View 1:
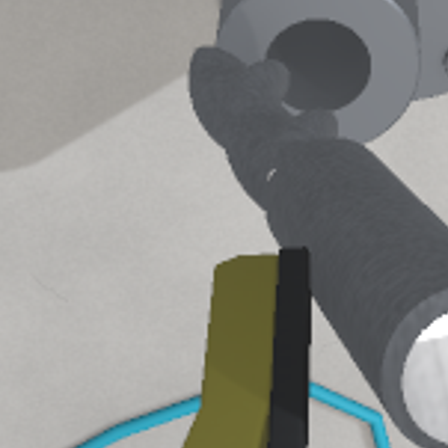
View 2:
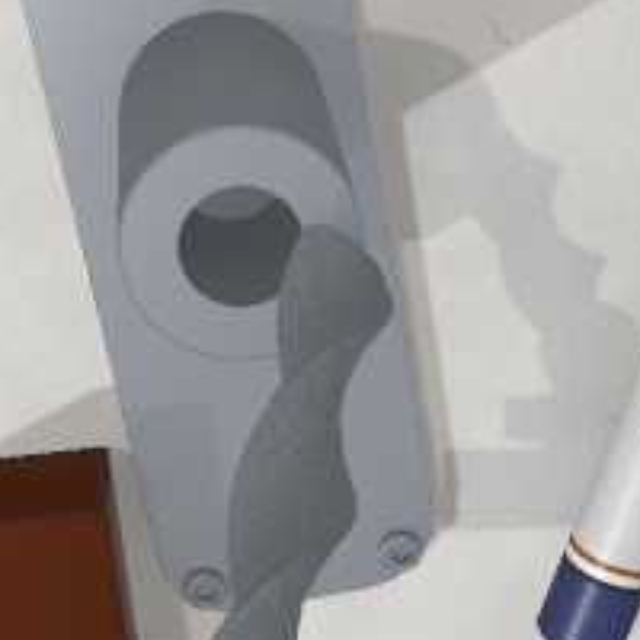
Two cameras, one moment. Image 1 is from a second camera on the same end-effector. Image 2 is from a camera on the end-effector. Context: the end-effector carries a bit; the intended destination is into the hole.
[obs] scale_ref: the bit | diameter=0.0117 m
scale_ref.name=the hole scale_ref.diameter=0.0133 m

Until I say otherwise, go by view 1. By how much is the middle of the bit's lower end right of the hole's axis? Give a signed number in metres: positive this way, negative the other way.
-0.0105

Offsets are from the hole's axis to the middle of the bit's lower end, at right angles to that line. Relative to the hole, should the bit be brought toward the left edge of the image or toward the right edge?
It should be brought toward the right edge.

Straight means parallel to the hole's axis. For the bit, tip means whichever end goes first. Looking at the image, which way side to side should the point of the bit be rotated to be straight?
Right

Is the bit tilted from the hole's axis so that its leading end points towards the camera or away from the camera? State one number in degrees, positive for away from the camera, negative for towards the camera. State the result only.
19
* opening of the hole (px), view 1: (317,66)
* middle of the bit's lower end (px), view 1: (230,79)
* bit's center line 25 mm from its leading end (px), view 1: (263,119)
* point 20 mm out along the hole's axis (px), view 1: (314,149)
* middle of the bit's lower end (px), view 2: (345,261)
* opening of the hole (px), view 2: (241,247)
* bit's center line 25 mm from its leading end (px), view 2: (311,423)
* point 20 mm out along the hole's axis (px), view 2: (252,319)
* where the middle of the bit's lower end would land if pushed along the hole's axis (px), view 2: (342,249)
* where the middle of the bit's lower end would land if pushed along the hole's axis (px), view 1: (232,66)

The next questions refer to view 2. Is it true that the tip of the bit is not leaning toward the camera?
No

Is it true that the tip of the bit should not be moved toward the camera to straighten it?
Yes
